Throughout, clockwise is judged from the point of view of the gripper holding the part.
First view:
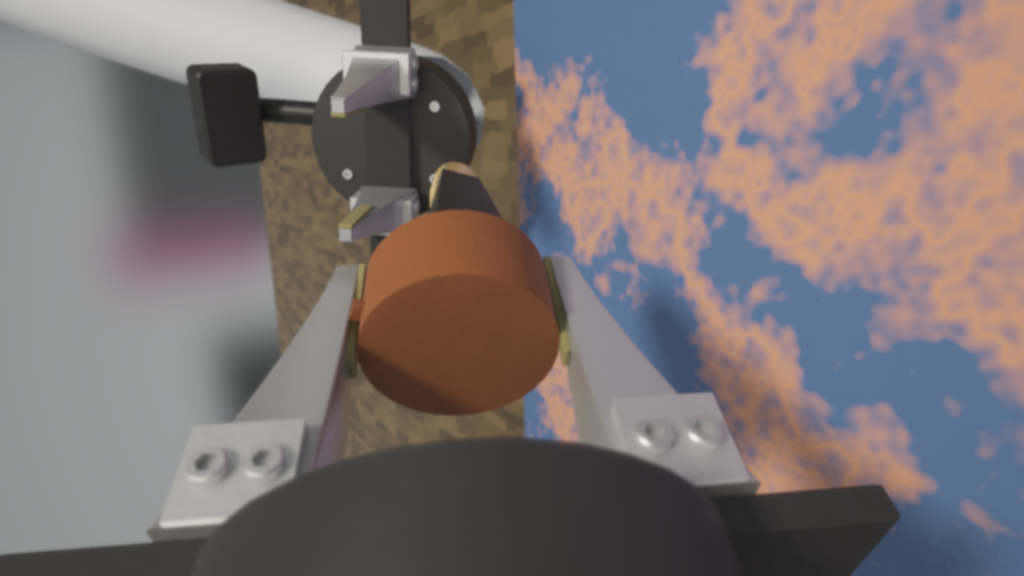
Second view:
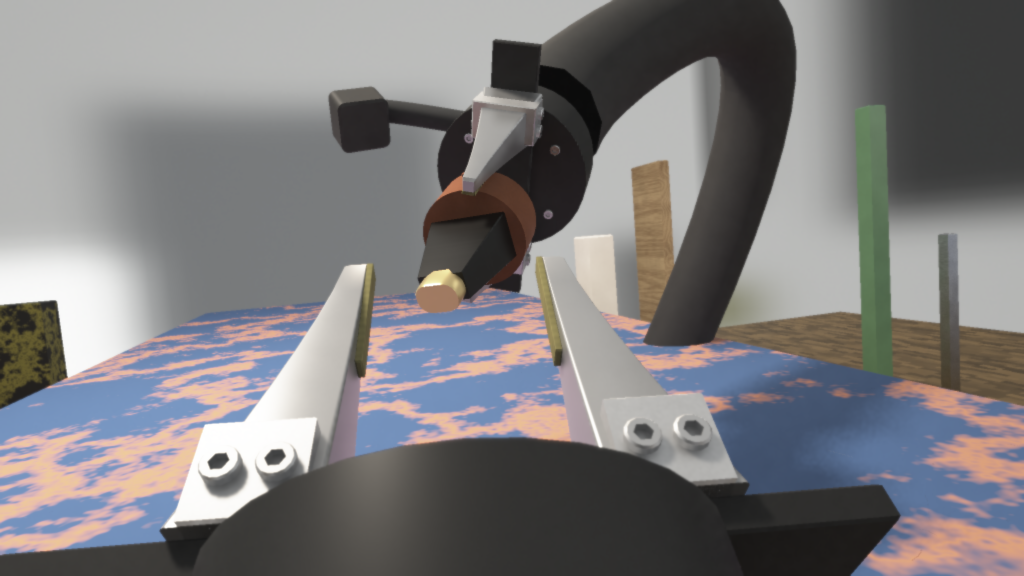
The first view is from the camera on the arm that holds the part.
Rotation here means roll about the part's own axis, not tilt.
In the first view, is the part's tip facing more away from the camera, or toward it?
away
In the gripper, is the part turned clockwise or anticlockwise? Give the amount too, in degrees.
clockwise, 19 degrees
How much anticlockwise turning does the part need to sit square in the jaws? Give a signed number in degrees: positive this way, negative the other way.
19
